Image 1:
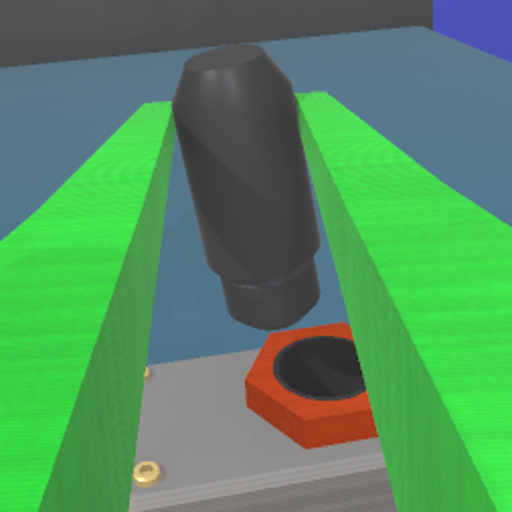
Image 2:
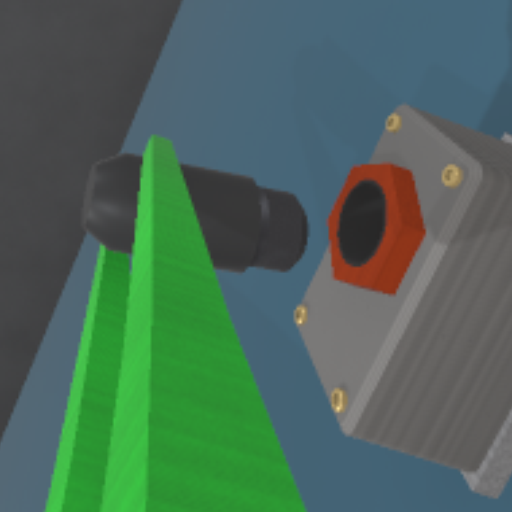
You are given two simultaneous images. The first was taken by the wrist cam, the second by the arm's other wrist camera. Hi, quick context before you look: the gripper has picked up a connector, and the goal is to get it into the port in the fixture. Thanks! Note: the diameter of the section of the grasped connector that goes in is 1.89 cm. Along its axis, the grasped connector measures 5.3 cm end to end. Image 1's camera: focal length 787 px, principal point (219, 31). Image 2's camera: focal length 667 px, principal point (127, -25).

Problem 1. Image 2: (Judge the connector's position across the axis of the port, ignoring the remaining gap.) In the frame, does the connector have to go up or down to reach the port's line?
It has to go up in the frame.
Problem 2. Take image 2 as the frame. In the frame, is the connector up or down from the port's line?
It's down from the line in the frame.
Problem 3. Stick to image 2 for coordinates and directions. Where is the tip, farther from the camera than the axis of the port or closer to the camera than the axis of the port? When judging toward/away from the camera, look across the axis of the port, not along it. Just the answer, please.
farther
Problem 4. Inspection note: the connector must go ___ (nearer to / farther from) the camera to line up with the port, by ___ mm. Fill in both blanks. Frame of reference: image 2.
Nearer to, 5.3 mm
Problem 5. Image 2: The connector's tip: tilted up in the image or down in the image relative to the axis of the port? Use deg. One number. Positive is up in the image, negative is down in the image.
8
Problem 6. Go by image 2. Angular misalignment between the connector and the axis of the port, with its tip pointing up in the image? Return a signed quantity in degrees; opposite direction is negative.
8
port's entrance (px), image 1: (325, 366)
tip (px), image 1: (275, 309)
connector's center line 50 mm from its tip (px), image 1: (226, 73)
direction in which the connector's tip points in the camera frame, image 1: [0.20, 0.95, 0.23]
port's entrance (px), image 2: (361, 221)
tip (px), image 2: (296, 233)
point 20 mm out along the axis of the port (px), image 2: (288, 196)
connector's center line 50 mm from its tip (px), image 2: (101, 197)
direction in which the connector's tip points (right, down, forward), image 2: [0.97, 0.22, 0.12]
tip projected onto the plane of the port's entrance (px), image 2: (343, 249)
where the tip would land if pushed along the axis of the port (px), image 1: (279, 368)
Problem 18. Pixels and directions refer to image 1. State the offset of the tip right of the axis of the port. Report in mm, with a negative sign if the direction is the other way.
-9.3
